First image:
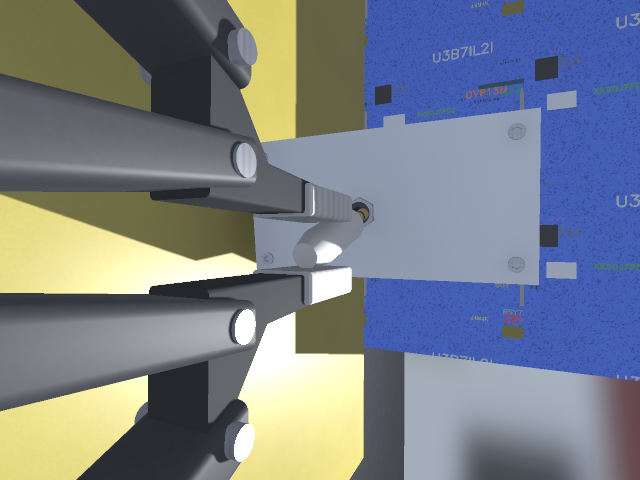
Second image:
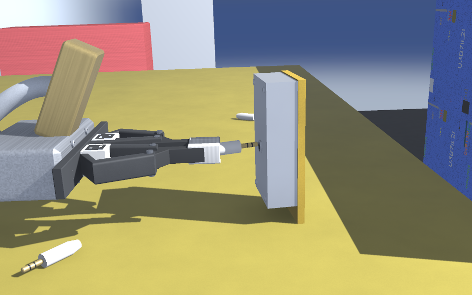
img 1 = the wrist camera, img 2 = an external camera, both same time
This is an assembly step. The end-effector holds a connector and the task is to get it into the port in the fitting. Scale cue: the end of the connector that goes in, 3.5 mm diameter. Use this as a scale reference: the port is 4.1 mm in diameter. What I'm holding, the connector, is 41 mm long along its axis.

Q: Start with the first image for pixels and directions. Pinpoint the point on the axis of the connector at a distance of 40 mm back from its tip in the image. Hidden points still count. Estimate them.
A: x=307, y=254

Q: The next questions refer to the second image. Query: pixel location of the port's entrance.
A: x=259, y=146

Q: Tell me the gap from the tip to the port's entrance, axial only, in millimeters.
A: 1.3 mm

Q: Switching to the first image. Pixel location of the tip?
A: x=363, y=213

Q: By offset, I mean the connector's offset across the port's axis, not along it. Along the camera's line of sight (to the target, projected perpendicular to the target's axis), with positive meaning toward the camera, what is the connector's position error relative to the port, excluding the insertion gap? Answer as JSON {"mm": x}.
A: {"mm": 2.1}

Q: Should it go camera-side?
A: No.

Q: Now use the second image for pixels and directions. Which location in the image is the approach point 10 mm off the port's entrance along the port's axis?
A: x=245, y=147

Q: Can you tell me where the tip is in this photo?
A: x=257, y=143

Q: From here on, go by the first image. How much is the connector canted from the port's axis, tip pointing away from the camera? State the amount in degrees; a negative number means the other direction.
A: -1.5

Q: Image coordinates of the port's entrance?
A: x=358, y=213

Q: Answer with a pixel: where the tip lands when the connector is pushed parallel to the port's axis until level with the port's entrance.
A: x=364, y=213

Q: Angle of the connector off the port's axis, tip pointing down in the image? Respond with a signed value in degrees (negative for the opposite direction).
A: -10.3

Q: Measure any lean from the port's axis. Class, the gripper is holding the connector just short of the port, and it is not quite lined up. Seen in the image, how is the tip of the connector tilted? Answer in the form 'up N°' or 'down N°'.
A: up 10.3°

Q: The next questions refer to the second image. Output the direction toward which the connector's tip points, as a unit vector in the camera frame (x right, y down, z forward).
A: [0.95, -0.13, 0.30]

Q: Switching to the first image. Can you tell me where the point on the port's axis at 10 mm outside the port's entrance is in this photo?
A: x=347, y=214

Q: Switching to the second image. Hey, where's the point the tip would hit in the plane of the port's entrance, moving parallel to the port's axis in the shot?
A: x=259, y=143

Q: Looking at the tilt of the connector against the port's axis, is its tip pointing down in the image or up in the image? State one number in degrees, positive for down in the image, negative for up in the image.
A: -3.3

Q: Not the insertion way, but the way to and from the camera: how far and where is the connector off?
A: 0.6 mm too close to the camera

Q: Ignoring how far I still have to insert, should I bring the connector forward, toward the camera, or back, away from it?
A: I should bring it back.
